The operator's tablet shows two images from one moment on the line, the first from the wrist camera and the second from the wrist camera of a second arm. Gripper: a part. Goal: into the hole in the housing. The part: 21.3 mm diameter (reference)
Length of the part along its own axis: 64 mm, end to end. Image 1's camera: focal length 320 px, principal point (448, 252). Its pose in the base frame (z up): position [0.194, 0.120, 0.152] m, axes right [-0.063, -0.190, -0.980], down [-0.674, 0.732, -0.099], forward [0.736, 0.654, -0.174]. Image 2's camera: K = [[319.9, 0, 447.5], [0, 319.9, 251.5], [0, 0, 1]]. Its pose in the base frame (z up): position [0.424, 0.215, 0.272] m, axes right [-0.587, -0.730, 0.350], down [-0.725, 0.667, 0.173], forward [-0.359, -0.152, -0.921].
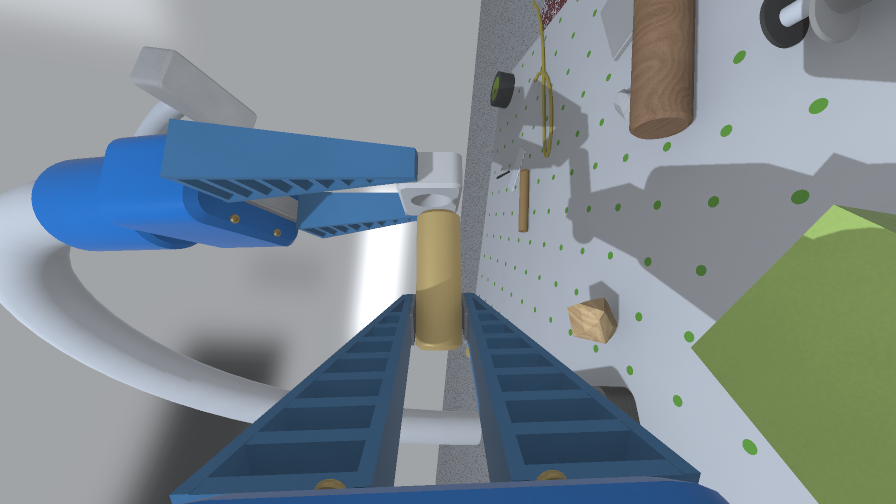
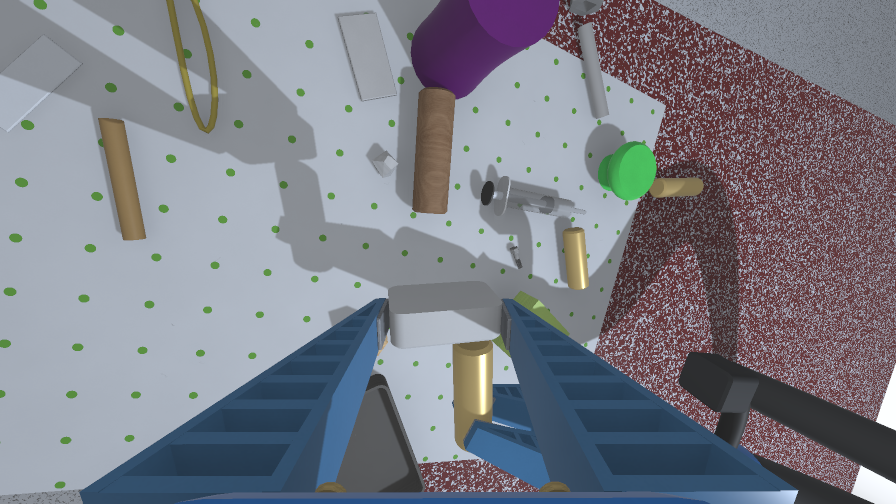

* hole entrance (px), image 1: (431, 200)
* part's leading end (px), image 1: (438, 214)
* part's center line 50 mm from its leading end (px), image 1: (438, 317)
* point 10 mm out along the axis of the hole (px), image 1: (431, 218)
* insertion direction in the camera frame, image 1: [-0.02, -0.99, 0.17]
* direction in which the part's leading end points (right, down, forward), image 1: [-0.01, -0.98, 0.20]
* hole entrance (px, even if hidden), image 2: (450, 327)
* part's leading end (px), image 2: (472, 341)
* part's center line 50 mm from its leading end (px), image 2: (473, 419)
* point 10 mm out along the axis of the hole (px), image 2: (450, 345)
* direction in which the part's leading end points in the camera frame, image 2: [-0.03, -0.96, -0.27]
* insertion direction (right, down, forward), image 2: [0.01, -0.96, -0.27]
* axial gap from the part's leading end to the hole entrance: 11.3 mm
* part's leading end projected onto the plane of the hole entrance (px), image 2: (473, 321)
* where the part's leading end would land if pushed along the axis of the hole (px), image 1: (438, 192)
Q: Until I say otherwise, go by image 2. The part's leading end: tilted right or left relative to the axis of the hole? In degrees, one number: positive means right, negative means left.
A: -2.3
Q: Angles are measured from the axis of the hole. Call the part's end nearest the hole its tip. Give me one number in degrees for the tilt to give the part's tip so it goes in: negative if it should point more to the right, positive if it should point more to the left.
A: -2.3°
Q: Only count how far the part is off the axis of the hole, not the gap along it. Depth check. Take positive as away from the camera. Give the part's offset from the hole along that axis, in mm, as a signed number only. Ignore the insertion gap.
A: +6.9
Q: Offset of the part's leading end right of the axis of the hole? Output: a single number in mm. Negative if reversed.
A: 11.2
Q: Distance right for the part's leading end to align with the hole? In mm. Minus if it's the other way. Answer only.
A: -11.2
